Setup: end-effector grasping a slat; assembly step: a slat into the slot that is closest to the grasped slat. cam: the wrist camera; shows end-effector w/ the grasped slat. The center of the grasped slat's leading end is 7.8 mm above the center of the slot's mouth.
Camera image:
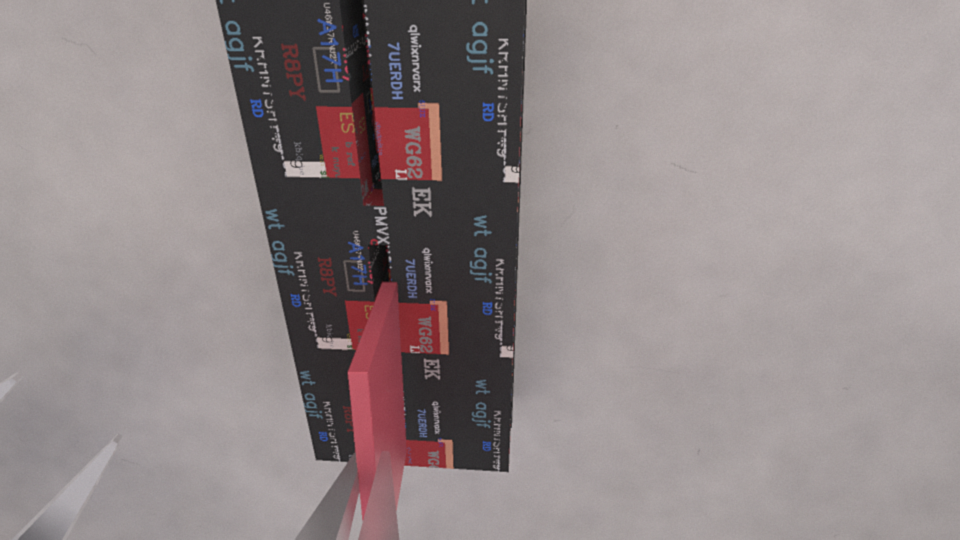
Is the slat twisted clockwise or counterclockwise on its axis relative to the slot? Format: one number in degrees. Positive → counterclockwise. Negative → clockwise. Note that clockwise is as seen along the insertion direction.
0
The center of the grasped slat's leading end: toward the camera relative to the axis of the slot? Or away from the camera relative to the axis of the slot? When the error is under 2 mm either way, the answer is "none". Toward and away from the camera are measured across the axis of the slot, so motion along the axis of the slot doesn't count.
Away
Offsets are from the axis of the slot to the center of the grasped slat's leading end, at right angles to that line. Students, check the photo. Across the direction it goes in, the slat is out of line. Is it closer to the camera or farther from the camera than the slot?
Farther
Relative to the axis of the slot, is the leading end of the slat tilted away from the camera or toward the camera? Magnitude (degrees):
Away, 10°
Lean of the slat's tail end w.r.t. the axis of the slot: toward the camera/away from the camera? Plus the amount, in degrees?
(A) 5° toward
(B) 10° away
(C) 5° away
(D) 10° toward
D
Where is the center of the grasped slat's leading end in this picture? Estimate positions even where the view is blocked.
[395, 372]
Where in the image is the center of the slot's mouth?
[387, 332]
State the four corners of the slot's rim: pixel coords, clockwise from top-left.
[367, 244], [387, 244], [403, 406], [386, 405]
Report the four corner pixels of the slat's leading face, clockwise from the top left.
[382, 282], [397, 282], [406, 451], [393, 451]
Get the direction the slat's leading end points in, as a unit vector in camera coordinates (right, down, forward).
[0.00, -0.38, 0.93]
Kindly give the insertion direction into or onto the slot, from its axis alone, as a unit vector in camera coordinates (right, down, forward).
[0.08, -0.52, 0.85]
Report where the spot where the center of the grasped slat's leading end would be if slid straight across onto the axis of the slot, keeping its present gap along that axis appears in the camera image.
[382, 346]
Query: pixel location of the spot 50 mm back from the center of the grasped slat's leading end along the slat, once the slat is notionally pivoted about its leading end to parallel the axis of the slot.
[357, 497]
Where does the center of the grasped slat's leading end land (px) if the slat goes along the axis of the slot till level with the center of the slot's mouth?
[399, 357]
